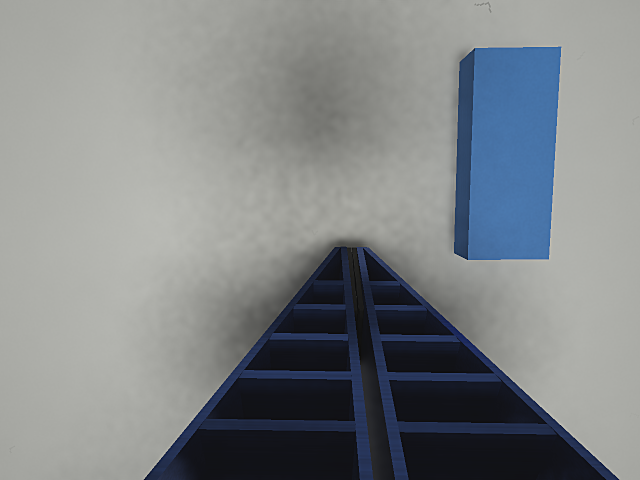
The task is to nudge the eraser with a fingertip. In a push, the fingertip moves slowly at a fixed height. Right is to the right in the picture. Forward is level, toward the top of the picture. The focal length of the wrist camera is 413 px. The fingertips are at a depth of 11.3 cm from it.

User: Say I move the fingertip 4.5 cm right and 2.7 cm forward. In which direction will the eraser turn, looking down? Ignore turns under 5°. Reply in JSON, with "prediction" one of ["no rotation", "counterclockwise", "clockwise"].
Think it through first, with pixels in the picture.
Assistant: The push goes from (350, 272) to (520, 171).
In the picture, it goes mostly right.
The center of mass is at (503, 158).
The push's line passes below the center of mass.
Pushing right, below the center of mass, turns it counterclockwise.
Answer: {"prediction": "counterclockwise"}

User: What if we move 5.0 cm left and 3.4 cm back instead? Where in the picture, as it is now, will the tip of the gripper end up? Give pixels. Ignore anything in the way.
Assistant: (174, 389)

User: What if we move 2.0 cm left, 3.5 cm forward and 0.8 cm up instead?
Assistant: (271, 139)
